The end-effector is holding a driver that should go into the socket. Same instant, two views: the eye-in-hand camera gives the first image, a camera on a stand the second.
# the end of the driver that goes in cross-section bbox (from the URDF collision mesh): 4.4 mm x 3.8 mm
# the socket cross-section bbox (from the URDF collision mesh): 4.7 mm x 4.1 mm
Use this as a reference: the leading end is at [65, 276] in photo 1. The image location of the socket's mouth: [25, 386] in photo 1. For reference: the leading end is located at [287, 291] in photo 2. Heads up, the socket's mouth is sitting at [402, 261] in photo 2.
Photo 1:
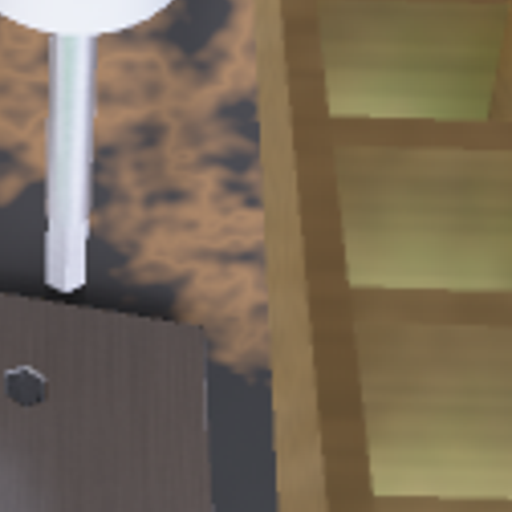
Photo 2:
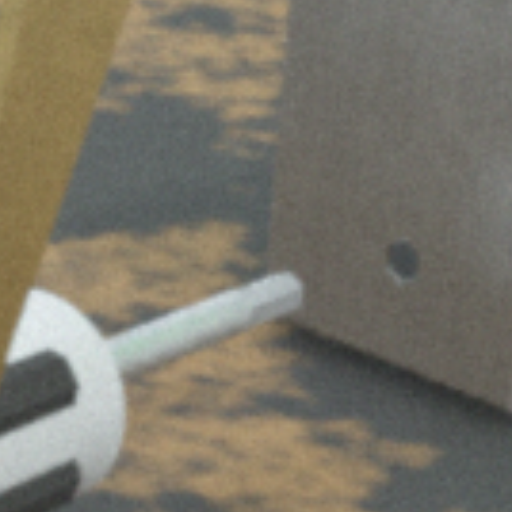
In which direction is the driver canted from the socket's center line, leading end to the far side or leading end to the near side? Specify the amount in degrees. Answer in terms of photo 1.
5° to the far side
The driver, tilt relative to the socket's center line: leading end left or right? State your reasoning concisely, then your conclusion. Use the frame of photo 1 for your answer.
Leading end at [65, 276]
30 mm back along its center line: [72, 64]
If it were straight, that would be at [142, 66]
The difference has a component of 65.8 px left
At about 10.84 px/mm, that's 65.8 / 10.84 = 6.1 mm
Its back end leans asin(6.1 / 30) = 12° that way, so its leading end points right
So: right
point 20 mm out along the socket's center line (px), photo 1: [71, 261]
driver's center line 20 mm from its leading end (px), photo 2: [180, 335]
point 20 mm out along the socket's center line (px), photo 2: [271, 294]
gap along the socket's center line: 17.7 mm
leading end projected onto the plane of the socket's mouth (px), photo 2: [402, 261]
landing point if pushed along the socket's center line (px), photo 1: [25, 385]
